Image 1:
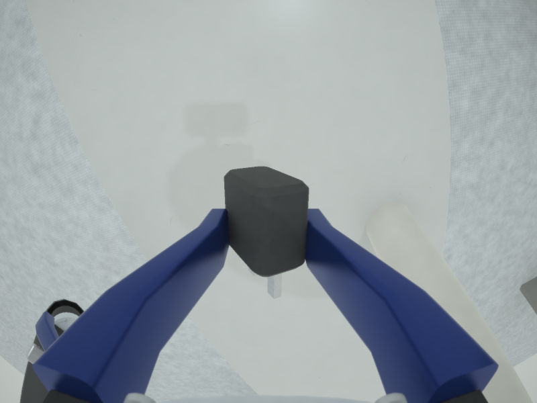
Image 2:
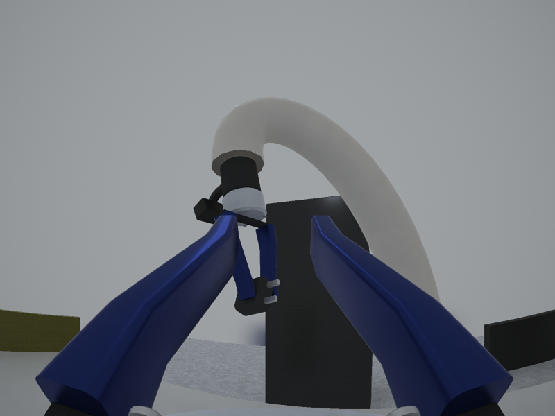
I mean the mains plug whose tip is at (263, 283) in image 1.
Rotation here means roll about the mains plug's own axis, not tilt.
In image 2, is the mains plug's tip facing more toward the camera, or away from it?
Toward
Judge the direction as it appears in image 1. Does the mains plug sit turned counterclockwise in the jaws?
Yes
